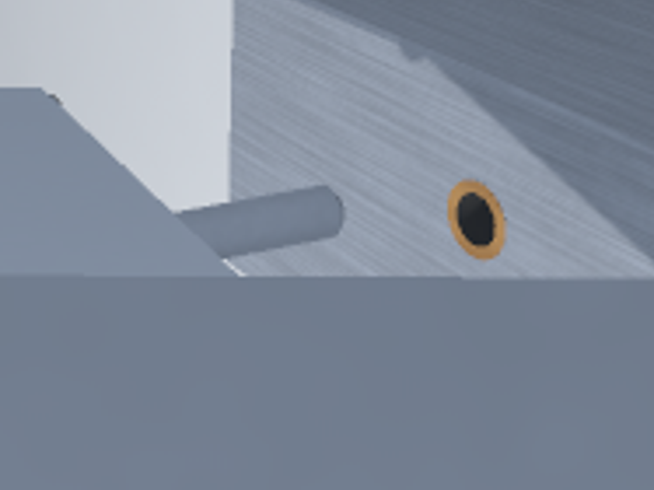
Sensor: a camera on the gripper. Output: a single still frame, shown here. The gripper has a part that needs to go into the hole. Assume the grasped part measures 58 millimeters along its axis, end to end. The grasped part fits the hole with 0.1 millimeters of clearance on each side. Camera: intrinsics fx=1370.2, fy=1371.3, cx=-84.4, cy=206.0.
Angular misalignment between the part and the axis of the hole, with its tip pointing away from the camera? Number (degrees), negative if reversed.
-4.1
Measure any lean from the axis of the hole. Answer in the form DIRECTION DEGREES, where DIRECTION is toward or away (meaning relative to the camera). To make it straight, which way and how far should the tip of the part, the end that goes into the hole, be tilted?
away 4.1
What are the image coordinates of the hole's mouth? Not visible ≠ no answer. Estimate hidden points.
(476, 219)
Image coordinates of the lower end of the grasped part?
(334, 209)
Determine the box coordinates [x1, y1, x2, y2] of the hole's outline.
[456, 192, 496, 247]
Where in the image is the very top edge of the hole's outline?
(467, 192)
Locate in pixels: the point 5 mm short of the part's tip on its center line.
(272, 221)
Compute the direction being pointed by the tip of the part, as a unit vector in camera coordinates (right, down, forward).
[0.96, -0.17, 0.21]
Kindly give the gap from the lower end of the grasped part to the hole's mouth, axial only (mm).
11.3
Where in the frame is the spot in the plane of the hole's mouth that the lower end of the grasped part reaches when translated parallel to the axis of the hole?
(460, 177)
